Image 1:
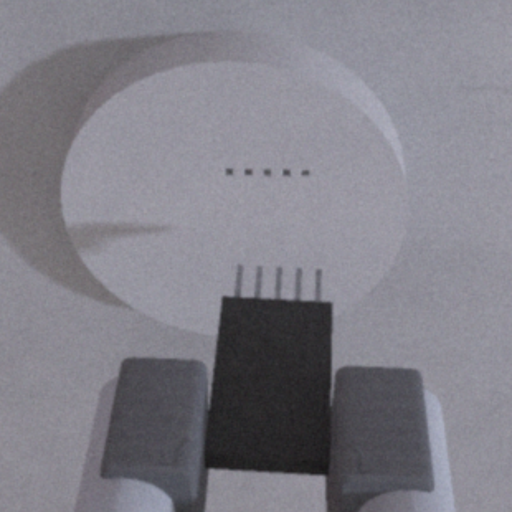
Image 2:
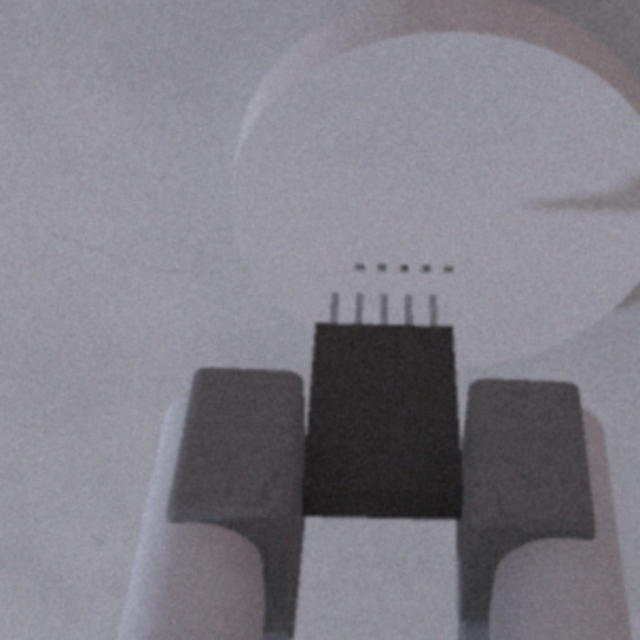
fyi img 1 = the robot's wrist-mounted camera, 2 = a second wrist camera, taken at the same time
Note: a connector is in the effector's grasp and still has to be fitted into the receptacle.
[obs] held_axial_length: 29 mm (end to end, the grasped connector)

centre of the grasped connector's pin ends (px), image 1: (279, 268)
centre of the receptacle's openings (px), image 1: (266, 173)
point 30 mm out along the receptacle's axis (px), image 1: (257, 332)
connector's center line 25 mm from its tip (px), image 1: (268, 433)
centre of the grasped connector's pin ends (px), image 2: (384, 296)
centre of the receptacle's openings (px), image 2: (404, 268)
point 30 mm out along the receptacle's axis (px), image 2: (399, 478)
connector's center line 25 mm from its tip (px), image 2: (382, 471)
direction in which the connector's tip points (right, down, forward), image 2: [0.01, -0.60, 0.80]
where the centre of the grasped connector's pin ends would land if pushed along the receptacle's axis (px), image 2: (387, 223)
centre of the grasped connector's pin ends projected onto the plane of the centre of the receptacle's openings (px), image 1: (281, 213)
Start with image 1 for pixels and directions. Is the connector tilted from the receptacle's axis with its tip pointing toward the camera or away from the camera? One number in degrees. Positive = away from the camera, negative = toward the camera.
-6
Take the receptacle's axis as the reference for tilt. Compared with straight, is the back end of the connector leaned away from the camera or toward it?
Away from the camera
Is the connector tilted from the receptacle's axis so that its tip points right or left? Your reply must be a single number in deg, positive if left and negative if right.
-1
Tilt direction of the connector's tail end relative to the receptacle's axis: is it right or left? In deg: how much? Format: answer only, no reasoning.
left, 1°
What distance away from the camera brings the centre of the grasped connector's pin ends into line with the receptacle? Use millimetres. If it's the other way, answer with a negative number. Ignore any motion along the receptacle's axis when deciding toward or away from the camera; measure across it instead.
-6.7
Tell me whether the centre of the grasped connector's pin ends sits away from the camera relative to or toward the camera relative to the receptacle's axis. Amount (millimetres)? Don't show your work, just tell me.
away, 6.7 mm
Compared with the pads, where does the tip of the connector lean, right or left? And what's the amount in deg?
right, 1°
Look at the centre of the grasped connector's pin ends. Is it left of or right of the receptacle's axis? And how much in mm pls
right, 2.2 mm
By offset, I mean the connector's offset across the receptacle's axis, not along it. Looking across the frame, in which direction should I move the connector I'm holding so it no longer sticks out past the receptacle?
To the left.
